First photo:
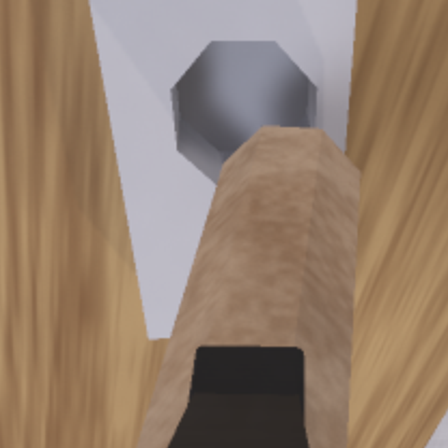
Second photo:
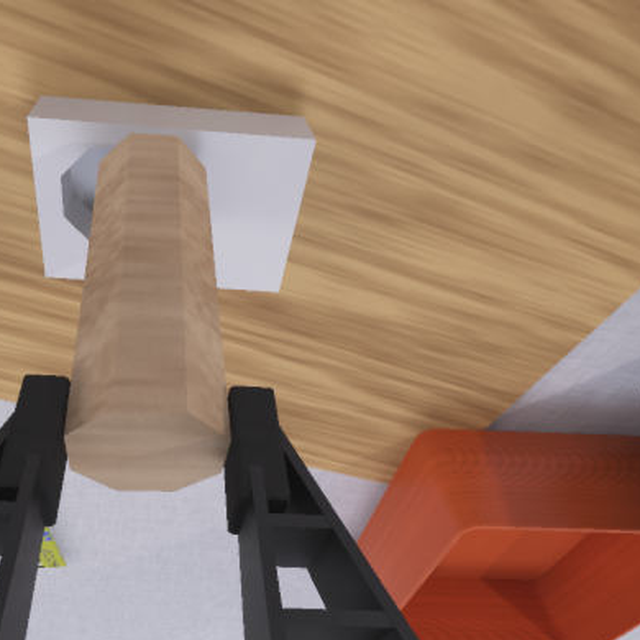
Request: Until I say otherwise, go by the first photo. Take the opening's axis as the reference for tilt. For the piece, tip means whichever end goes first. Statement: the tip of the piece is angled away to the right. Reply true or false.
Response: true
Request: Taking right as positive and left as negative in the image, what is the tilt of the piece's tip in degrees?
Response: 9.5°
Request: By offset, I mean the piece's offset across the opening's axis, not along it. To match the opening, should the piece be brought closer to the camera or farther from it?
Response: Closer
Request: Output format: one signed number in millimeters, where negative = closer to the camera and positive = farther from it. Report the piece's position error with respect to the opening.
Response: 14.9
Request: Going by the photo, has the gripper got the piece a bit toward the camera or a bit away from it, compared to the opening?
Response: A bit away from the camera, 14.9 mm.
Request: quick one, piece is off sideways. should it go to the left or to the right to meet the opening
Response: to the left
